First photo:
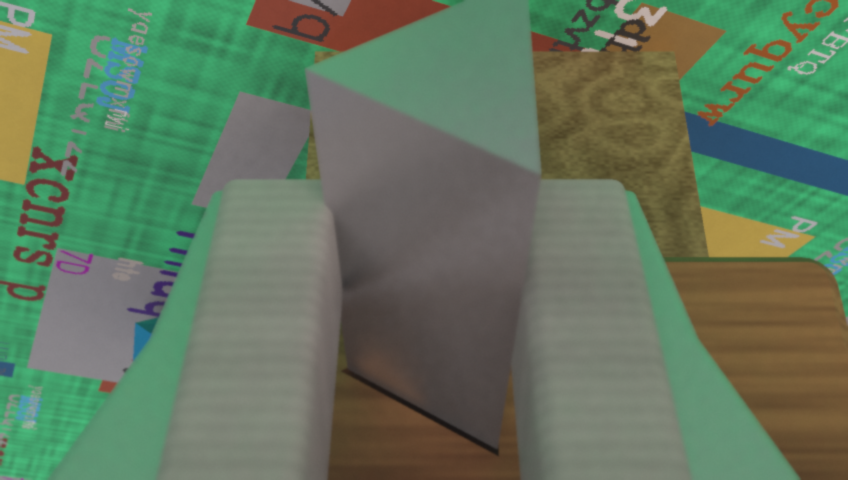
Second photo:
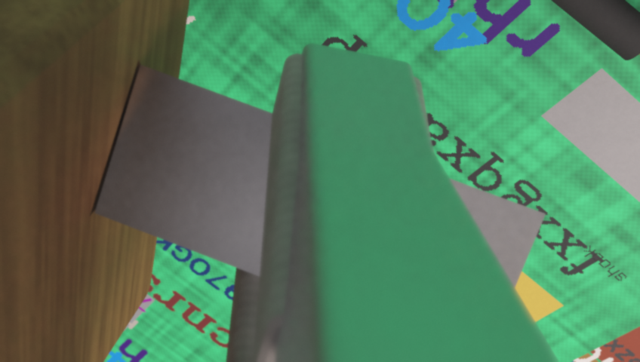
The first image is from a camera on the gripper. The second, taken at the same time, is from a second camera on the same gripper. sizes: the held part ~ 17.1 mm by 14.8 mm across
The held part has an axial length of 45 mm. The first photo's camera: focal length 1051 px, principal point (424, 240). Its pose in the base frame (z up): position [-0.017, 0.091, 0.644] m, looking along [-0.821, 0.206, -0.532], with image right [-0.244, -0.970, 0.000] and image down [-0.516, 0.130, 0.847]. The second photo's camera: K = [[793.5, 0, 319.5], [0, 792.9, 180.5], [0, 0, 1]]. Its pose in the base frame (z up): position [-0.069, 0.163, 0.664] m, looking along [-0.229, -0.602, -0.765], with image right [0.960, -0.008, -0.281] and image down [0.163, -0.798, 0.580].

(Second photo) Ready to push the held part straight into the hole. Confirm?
Yes. It's lined up and straight, so slide it straight in.
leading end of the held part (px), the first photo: (445, 368)
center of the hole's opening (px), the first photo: (443, 371)
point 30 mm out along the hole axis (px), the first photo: (450, 204)
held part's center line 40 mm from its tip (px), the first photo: (455, 116)
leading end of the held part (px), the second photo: (133, 136)
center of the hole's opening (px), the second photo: (131, 135)
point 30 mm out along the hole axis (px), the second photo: (379, 229)
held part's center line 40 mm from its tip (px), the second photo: (466, 261)
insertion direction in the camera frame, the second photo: [-0.93, -0.35, 0.08]
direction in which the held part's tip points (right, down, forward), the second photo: [-0.93, -0.35, 0.07]
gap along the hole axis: 0 mm
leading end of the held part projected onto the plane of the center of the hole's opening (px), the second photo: (131, 135)
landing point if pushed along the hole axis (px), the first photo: (445, 369)

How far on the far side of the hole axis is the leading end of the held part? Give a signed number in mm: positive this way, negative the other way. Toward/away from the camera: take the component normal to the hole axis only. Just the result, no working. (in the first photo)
0
